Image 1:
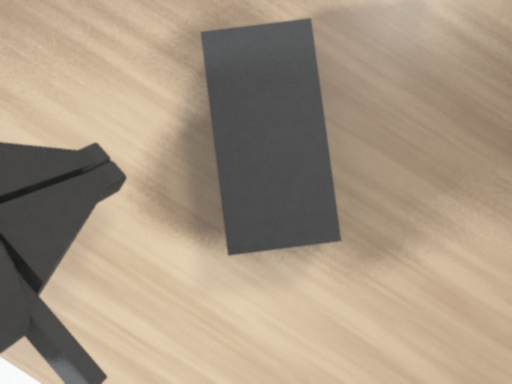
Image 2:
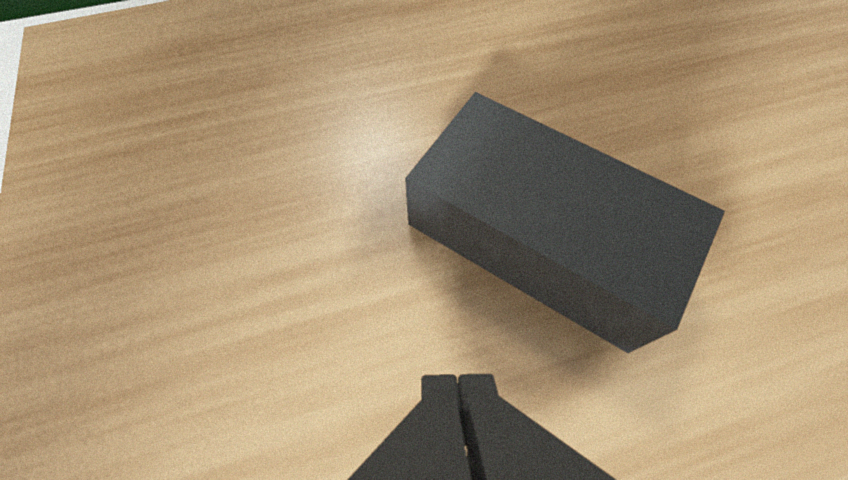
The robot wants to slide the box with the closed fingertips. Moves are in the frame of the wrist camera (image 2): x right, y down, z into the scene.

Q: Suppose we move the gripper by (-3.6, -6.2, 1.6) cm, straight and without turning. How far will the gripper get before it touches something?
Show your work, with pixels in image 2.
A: Path of the gripper's tip: (457, 391) to (342, 182)
Height above the table: 2.4 cm to 3.7 cm
Nothing is in the way.
Answer: All the way
